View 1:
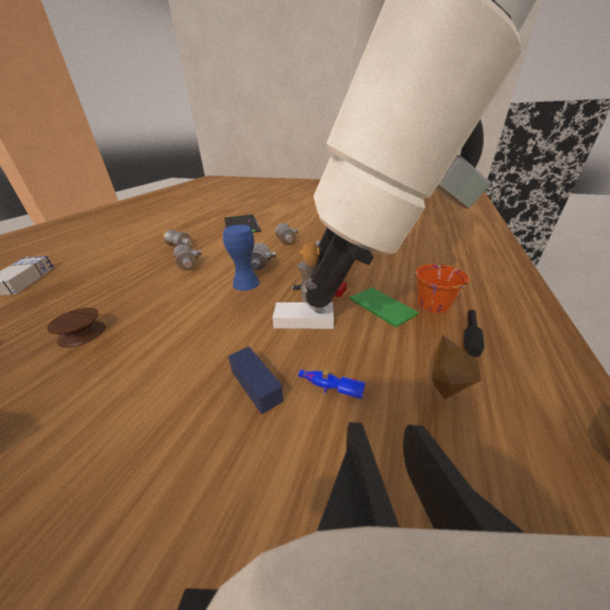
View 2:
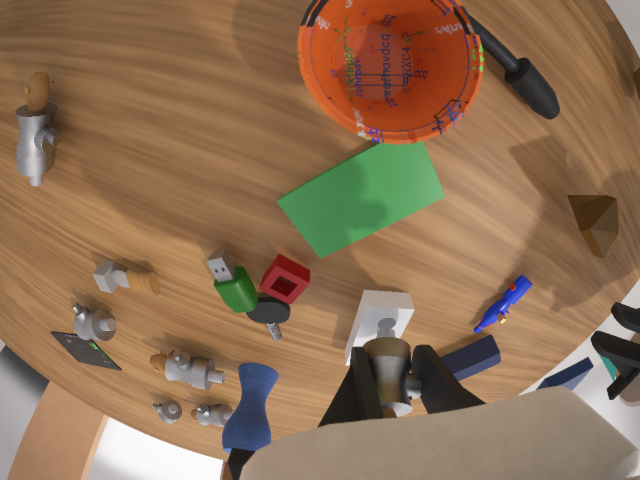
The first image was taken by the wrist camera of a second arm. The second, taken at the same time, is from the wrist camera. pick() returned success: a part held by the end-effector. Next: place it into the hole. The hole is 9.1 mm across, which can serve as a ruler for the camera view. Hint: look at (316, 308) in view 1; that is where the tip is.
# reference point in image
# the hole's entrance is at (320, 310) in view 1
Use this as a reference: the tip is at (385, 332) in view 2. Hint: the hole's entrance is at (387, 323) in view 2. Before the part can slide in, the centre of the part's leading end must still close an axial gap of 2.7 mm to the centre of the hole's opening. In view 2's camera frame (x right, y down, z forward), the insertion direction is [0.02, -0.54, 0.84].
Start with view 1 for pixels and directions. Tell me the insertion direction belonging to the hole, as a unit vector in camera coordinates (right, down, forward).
[0.03, 0.83, 0.56]
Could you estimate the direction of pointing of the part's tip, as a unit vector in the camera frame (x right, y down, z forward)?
[0.12, 0.89, 0.45]
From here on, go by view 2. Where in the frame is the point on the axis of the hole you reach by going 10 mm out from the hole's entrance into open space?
(390, 340)
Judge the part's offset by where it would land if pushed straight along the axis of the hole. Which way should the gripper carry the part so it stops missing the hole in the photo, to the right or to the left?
It should carry it to the right.
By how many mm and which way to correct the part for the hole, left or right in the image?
1 mm right
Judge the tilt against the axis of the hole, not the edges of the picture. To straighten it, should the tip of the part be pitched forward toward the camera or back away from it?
The tip should be pitched back away from the camera.
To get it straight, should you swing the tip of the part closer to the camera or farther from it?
farther
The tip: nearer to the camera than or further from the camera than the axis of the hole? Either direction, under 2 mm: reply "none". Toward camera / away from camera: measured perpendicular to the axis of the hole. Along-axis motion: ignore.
Further
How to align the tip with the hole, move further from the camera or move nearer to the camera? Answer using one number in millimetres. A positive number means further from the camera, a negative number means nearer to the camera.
-3
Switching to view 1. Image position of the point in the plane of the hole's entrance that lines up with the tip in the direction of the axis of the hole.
(316, 310)
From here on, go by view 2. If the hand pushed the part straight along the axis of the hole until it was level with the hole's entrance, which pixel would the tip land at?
(385, 327)
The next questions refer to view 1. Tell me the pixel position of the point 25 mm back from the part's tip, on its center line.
(313, 281)
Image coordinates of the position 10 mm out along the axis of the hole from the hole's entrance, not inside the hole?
(320, 301)
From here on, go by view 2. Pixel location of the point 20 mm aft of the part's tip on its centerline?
(385, 369)
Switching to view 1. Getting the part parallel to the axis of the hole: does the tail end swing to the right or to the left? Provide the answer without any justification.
Right
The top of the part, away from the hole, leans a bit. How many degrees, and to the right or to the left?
5.4° to the left
